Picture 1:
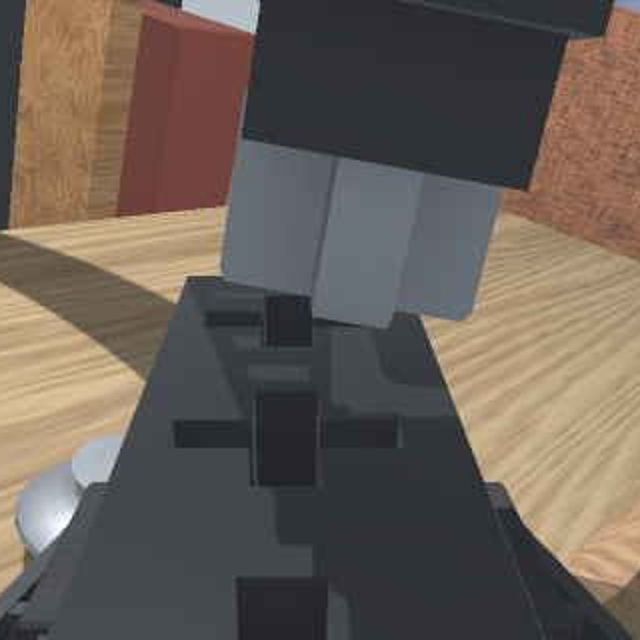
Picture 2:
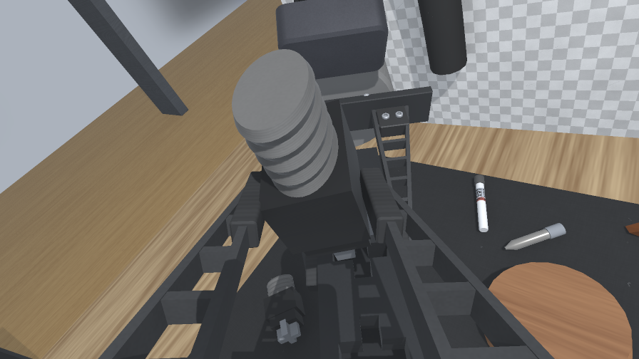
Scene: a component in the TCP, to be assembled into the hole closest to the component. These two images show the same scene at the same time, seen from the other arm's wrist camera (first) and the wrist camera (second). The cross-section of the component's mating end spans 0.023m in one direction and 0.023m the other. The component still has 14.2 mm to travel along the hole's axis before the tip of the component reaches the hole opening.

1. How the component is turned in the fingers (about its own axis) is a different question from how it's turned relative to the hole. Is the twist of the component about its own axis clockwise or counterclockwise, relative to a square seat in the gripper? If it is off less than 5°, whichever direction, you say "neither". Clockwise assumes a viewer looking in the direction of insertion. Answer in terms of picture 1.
neither
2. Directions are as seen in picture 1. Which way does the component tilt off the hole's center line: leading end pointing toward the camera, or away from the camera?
toward
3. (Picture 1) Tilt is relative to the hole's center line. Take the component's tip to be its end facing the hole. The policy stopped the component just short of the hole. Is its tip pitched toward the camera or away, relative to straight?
Its tip is pitched toward the camera.
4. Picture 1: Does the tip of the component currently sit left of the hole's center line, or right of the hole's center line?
right
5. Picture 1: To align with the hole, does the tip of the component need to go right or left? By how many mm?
5.4 mm left
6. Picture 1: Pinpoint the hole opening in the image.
(285, 433)
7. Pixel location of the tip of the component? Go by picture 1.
(342, 294)
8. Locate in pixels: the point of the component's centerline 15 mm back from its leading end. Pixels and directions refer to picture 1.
(376, 123)
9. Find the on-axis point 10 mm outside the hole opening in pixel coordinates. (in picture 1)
(284, 337)
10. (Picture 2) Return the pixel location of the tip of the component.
(344, 233)
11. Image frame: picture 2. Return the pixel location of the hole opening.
(360, 251)
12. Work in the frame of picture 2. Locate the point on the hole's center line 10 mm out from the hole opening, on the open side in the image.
(359, 238)
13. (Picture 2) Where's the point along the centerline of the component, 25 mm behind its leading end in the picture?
(326, 196)
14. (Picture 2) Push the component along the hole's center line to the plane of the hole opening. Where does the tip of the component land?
(347, 252)
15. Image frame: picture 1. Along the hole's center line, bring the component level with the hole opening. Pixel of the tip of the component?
(339, 434)
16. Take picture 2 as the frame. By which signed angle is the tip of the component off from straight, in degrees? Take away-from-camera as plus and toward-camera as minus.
+4°
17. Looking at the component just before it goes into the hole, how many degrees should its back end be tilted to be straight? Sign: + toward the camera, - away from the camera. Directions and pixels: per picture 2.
-4°
